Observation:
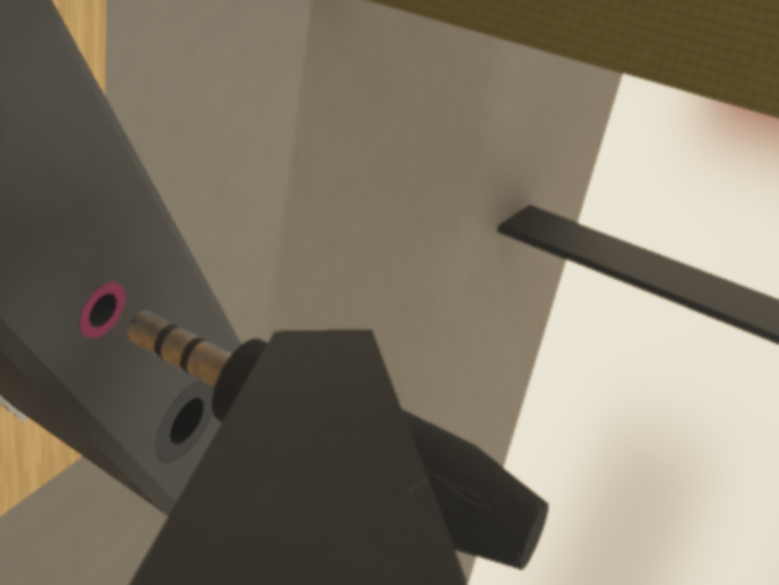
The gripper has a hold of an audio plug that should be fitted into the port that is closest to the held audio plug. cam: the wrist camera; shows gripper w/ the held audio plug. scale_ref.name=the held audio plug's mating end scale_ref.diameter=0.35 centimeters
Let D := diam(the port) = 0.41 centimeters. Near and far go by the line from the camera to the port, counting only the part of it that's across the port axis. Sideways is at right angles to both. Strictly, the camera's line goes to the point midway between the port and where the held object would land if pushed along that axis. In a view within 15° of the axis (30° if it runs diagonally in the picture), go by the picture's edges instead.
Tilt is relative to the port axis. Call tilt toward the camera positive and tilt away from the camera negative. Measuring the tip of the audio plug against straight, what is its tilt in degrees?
-2°

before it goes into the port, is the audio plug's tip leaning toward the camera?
no

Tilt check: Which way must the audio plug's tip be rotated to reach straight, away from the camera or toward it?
The tip must be rotated 2° toward the camera.

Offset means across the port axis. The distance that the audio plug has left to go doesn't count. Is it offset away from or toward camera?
Toward

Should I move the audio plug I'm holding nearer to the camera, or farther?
I should move it farther.

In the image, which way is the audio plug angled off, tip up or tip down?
Tip down

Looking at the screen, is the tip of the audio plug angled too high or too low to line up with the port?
Too low

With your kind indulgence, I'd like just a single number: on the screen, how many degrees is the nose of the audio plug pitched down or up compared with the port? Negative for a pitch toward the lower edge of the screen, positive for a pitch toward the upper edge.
-2°
